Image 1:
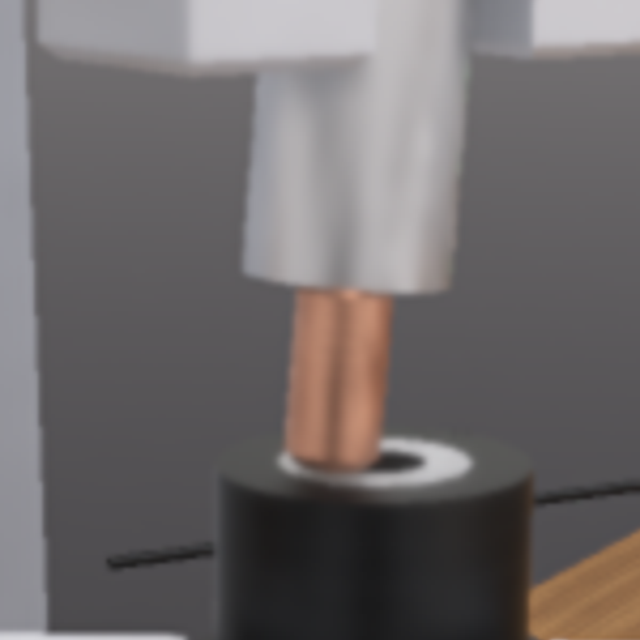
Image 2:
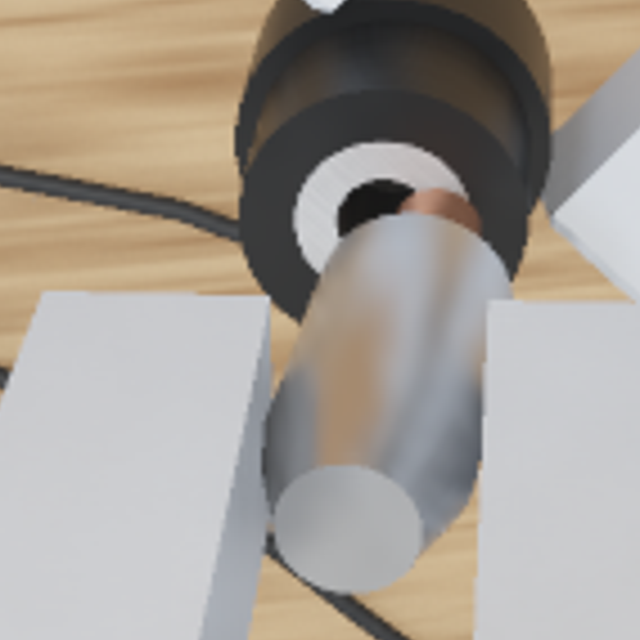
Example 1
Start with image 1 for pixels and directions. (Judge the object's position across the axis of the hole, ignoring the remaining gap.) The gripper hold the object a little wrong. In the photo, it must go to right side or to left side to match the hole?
Right side
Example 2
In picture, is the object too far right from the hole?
No
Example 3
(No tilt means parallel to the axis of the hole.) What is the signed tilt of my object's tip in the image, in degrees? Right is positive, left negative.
-4°
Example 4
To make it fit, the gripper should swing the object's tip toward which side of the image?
Right
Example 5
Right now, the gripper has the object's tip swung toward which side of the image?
Left
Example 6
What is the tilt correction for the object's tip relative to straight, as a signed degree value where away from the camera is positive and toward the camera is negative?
+4°
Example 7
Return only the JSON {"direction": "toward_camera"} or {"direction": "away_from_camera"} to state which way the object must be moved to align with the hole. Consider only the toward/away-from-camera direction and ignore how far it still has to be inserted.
{"direction": "away_from_camera"}
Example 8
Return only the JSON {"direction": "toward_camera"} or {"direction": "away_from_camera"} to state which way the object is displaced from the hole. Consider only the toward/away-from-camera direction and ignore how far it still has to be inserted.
{"direction": "toward_camera"}
